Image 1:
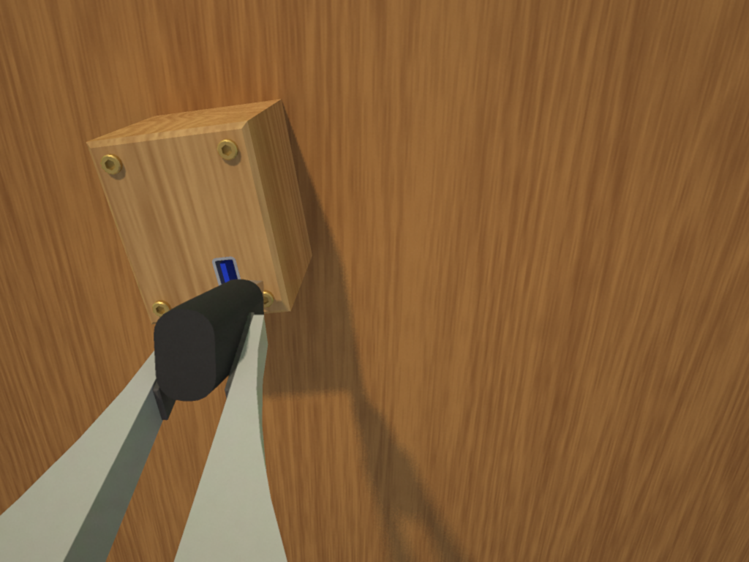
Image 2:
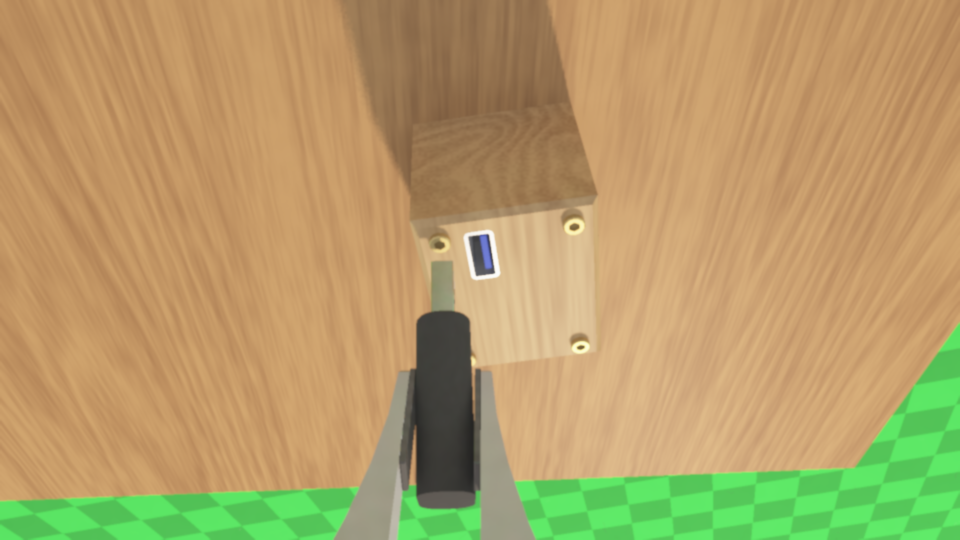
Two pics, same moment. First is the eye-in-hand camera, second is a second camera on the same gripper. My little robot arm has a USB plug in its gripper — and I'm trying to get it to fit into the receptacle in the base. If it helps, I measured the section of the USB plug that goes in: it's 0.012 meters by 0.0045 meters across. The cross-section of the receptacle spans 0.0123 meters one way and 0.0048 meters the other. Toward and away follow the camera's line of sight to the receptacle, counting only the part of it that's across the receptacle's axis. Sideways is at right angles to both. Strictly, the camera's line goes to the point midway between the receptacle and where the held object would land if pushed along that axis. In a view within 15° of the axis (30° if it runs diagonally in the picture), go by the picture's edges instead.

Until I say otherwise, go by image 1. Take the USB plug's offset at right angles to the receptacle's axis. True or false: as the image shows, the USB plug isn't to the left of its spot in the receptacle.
True
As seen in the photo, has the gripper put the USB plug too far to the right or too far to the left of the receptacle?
It has put it too far to the right.
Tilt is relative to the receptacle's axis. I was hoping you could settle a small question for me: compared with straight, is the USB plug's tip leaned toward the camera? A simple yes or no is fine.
No
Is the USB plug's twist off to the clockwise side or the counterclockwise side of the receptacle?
clockwise
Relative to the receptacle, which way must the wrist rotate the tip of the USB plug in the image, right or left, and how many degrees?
Left, 8.8 degrees
